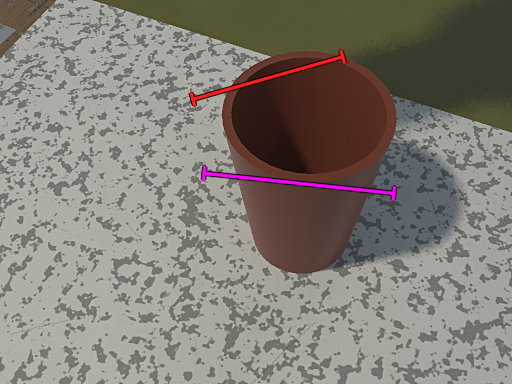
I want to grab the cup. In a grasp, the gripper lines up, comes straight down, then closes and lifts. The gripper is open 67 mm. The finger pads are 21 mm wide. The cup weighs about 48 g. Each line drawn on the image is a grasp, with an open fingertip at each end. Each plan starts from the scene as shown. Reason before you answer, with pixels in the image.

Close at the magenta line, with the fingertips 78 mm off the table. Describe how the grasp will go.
Open fingertips: [204, 173] and [393, 193]
Way in: clear.
The fingers overlap it by 5 mm from their tips.
They meet a corner or a slope.
That's too steep for friction to hold.
Answer: It slips out as the fingers close.

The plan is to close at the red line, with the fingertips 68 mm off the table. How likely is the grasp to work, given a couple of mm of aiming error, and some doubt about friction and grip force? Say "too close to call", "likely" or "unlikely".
Open fingertips: [192, 99] and [342, 56]
Way in: clear.
The fingers overlap it by 15 mm from their tips.
They only catch its edge, so the first finger pushes it aside.
Answer: unlikely
